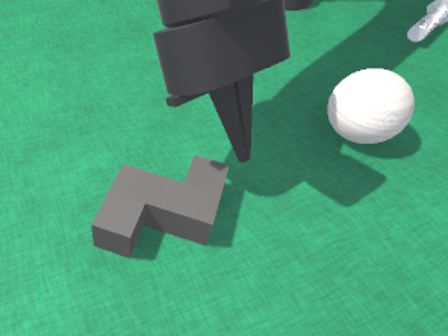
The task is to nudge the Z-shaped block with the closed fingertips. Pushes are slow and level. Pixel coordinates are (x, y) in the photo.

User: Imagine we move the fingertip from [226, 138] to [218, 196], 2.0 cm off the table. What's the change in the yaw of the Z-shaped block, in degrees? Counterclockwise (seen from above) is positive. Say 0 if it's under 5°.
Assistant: -18
